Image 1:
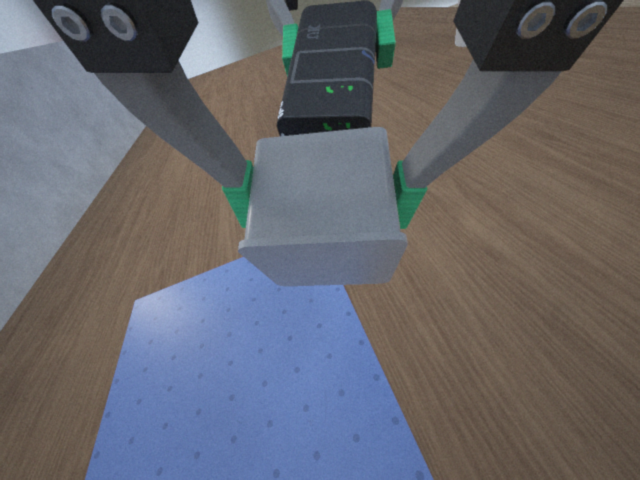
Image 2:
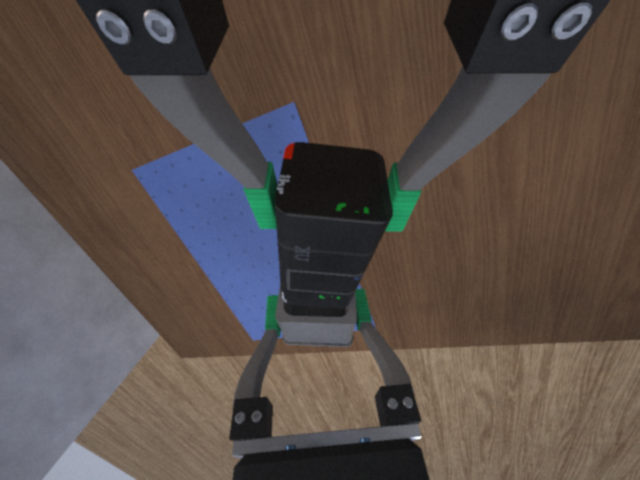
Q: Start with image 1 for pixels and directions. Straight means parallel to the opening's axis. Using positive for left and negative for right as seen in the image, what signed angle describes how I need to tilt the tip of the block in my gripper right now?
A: -6°
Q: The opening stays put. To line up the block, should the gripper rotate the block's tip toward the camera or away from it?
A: Rotate the tip 2° toward the camera.
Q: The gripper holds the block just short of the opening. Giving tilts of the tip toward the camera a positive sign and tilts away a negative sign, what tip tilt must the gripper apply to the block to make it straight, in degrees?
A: +2°
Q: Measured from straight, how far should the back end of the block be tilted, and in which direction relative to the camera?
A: 2°, away from the camera
